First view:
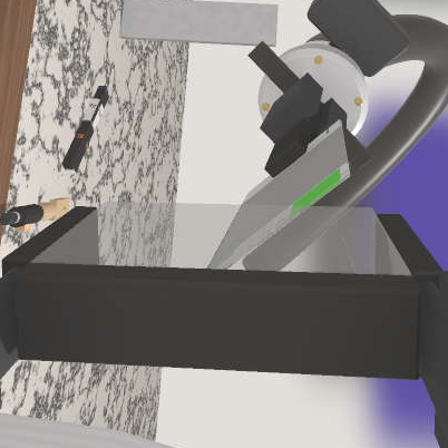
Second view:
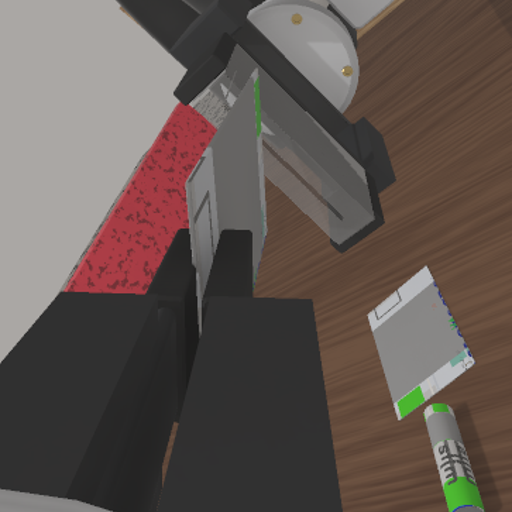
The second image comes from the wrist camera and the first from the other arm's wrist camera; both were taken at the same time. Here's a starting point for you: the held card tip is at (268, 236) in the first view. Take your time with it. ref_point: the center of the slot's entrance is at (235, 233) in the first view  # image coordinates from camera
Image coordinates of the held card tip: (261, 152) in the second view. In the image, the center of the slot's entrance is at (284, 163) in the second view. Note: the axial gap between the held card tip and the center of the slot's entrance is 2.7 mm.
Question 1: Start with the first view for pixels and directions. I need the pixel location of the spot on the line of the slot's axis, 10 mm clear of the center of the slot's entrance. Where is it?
(239, 219)
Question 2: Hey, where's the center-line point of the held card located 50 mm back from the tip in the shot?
(286, 180)
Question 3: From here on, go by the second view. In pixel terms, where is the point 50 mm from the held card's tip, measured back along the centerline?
(235, 229)
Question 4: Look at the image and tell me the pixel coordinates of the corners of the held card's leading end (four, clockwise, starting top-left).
(255, 73), (258, 72), (267, 227), (264, 226)
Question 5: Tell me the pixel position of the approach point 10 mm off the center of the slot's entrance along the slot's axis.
(283, 178)
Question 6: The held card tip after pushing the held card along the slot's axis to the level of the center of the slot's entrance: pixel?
(262, 149)
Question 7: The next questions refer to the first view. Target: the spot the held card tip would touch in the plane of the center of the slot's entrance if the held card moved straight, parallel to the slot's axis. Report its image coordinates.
(268, 240)
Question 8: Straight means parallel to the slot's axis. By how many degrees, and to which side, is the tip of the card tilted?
5° to the left
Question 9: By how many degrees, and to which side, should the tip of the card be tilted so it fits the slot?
5° to the right
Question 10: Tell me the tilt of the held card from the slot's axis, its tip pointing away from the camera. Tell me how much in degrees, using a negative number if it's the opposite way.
2
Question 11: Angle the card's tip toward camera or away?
toward
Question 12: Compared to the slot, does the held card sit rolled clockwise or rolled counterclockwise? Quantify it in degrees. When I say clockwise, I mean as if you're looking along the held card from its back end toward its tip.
clockwise, 41 degrees
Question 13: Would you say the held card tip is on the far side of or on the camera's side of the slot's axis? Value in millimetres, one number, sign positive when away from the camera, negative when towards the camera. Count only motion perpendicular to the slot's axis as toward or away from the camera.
0.3
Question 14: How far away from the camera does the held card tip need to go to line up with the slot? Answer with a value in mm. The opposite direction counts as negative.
-0.3
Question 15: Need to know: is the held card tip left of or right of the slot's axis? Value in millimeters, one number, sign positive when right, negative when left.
8.5
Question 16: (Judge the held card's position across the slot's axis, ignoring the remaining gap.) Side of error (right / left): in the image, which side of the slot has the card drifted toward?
Right
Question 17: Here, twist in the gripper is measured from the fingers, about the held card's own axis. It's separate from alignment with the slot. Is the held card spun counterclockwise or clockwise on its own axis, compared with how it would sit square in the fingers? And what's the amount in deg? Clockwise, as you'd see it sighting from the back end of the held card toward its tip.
counterclockwise, 3 degrees
